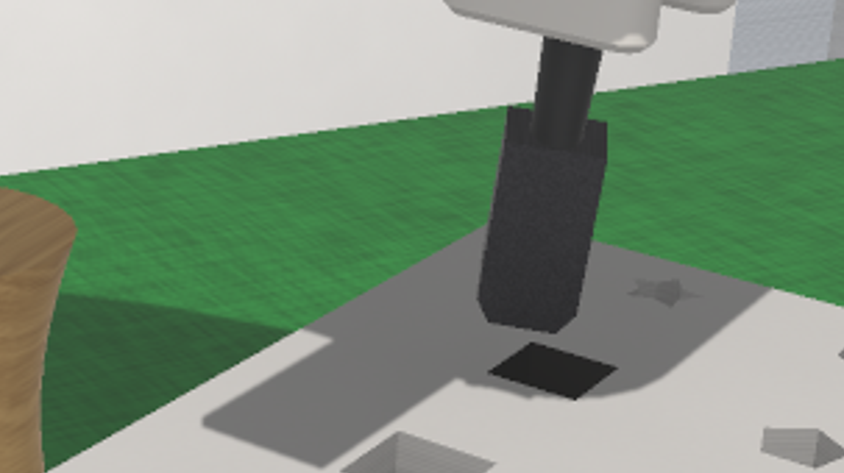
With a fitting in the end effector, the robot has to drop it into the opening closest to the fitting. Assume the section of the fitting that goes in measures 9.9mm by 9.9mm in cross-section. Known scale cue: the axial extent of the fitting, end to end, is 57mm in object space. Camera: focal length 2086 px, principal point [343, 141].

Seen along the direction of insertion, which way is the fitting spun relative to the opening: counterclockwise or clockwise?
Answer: It's spun counterclockwise.
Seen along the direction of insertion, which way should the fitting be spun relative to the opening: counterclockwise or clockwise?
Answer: It should be spun clockwise.
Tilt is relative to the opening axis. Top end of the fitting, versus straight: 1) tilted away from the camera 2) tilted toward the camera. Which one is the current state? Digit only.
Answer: 2
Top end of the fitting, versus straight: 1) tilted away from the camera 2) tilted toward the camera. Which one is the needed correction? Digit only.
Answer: 1
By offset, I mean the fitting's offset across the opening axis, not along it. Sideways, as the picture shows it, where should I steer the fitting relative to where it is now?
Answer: Further right
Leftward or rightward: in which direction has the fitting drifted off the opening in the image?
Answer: Leftward
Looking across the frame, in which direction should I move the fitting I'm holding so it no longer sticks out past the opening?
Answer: To the right.
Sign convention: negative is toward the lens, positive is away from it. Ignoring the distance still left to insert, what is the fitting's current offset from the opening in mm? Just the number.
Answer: -5.0
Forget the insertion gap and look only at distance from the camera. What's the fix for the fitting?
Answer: Move it away from the camera.
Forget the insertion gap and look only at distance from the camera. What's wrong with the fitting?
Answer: Too close to the camera.
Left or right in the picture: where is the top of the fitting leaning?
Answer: Right
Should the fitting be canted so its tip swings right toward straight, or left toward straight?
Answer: Right
